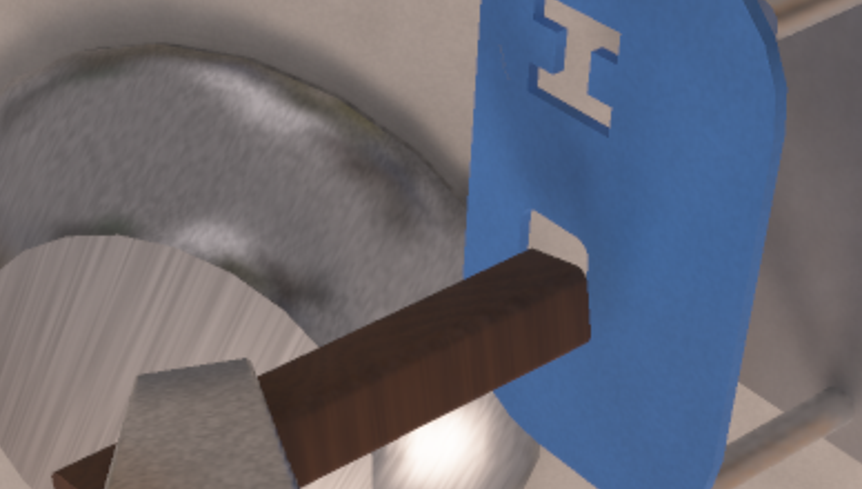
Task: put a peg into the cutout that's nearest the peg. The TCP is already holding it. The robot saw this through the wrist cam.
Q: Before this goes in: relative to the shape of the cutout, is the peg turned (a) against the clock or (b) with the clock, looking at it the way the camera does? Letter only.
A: a
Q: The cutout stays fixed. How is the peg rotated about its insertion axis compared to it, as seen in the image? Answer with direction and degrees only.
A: counterclockwise 13 degrees
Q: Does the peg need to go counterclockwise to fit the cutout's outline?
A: No
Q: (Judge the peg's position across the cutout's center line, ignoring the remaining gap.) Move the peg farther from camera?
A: Yes
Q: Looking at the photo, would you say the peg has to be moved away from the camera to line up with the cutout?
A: Yes
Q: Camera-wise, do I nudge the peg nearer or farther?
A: farther
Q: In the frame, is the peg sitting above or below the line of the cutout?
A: Below
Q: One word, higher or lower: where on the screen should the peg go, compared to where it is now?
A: higher
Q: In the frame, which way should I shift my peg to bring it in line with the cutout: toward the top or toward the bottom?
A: top
